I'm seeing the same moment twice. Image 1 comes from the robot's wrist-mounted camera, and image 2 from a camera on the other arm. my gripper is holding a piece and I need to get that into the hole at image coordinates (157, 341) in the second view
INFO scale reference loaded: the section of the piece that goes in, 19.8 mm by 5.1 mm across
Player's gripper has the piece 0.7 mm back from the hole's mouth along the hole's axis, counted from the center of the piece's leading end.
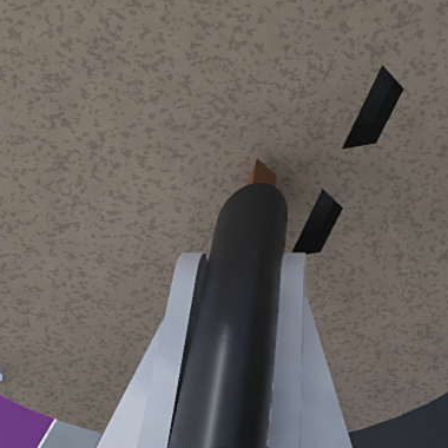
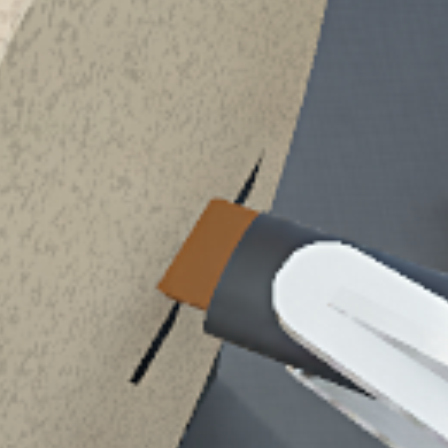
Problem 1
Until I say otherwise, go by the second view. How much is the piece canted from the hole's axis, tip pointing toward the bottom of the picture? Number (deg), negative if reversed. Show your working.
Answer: Tip at (183, 252)
10 mm back along its center line: (246, 275)
If it were straight, that would be at (247, 276)
The difference has a component of 0.3 px toward the top of the picture
At about 6.96 px/mm, that's 0.3 / 6.96 = 0.0 mm
Its tail end leans asin(0.0 / 10) = 0° that way
=> 0

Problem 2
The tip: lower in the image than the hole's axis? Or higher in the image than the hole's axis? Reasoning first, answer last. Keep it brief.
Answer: Tip at (183, 252), hole at (157, 341)
Gap along the axis ≈ 0.7 mm
Pushed straight in, it lands at (179, 251)
Its miss has a component of 92.4 px toward the top of the picture
Scale that way ≈ 6.63 px/mm
Offset = 92.4 / 6.63 = 13.9 mm
=> Higher

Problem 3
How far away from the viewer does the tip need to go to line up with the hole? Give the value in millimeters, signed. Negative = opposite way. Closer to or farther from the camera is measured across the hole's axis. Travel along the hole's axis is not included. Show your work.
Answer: The second view: tip at (183, 252), hole at (157, 341)
The first view: tip at (255, 194), hole at (318, 227)
Let g be the gap along the axis, d the offset away from the second view's camera, and s the offset downward in the second view
s ≈ -13.9 mm
In the second view it looks -1.4 mm out along the axis: 0.98 g + 0.21 d + 0.01 s = -1.4
In the first view it looks -12.9 mm across the axis (right is positive): 0.96 d + 0.29 s = -12.9
Solving: g = 0.7 mm, d = -9.2 mm
=> 9.2

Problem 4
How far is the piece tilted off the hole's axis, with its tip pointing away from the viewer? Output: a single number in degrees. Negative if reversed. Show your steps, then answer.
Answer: If it were straight, the piece would be seen about 78° from end-on
It's seen about 75° from end-on
Its tail end leans 78 - 75 = 3° toward the viewer, so its tip points away from the viewer
=> 3

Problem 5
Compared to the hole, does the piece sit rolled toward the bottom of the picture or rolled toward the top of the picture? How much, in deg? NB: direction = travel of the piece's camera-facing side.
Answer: 1° down
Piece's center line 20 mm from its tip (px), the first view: (243, 272)
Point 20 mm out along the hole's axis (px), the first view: (319, 305)
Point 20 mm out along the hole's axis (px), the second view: (278, 389)
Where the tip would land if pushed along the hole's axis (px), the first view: (256, 191)

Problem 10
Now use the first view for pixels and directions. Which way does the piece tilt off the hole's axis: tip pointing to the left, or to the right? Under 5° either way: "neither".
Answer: neither

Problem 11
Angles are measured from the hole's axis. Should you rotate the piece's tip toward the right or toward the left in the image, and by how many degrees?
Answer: Toward the left, 2°

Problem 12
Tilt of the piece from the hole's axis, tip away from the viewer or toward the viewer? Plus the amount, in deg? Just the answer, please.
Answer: 1° toward
